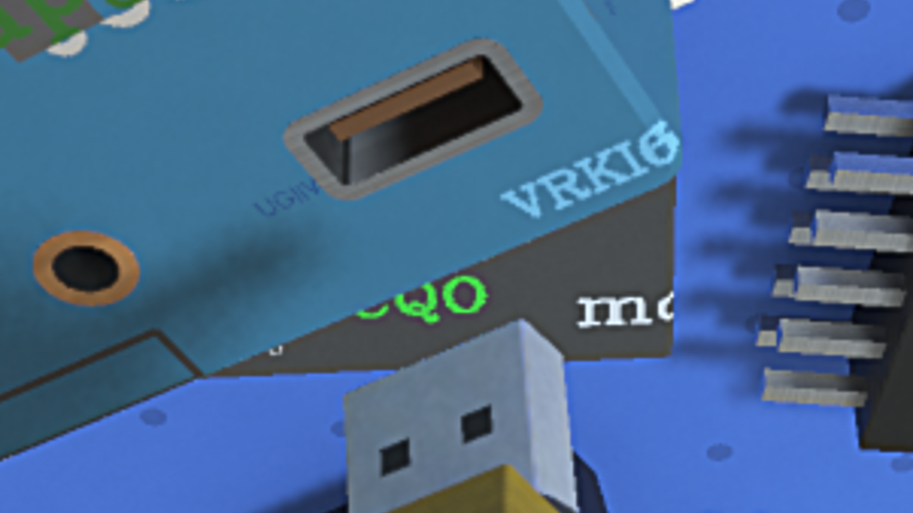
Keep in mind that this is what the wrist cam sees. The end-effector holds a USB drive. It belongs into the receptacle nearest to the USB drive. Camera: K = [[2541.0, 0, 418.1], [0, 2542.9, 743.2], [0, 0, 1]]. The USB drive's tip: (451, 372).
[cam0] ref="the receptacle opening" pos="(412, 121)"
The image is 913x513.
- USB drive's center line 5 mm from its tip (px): (457, 448)
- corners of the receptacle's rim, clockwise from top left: (299, 135), (484, 50), (526, 107), (344, 188)
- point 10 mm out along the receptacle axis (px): (412, 247)
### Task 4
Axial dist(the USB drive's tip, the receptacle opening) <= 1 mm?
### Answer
no
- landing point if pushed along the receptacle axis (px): (449, 172)
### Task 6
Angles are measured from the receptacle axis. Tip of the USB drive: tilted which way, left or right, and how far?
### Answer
3° to the left
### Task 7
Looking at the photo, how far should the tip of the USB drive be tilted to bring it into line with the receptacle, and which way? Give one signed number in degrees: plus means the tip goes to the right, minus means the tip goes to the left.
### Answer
3°
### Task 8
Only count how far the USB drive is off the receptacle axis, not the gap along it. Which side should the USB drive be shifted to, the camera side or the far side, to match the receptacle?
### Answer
The camera side, 4 mm.
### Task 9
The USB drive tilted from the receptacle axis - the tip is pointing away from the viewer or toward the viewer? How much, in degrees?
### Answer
toward, 7°
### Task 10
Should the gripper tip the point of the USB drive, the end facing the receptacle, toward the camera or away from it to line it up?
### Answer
Away from it
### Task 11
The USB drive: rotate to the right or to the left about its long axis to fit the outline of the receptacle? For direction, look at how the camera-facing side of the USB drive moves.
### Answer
right
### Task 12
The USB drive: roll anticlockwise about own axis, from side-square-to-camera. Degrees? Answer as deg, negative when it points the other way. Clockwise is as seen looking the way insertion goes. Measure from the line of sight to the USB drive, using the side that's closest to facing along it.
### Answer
+30
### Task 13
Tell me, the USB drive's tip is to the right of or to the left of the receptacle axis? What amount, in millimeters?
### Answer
right, 2 mm
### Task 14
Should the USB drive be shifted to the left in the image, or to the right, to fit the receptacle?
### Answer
It should be shifted to the left.
